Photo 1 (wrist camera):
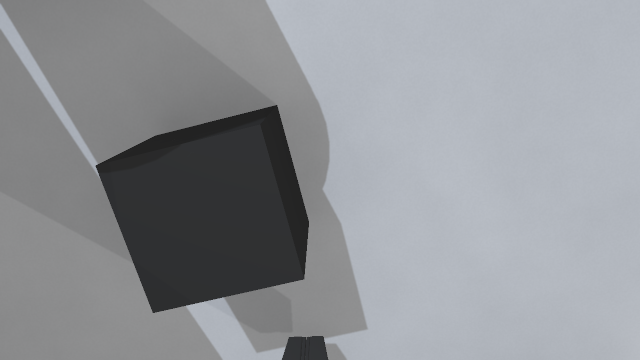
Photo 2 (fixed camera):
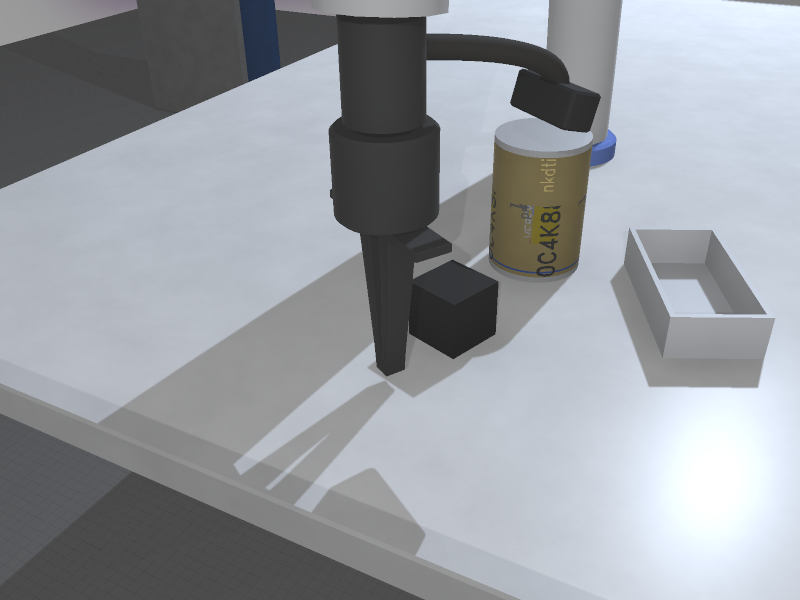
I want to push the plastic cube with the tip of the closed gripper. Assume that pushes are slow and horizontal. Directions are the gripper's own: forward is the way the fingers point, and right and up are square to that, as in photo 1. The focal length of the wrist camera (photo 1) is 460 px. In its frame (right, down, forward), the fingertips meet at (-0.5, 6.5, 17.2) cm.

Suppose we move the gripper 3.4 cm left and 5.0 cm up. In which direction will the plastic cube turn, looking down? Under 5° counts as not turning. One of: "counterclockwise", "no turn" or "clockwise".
clockwise
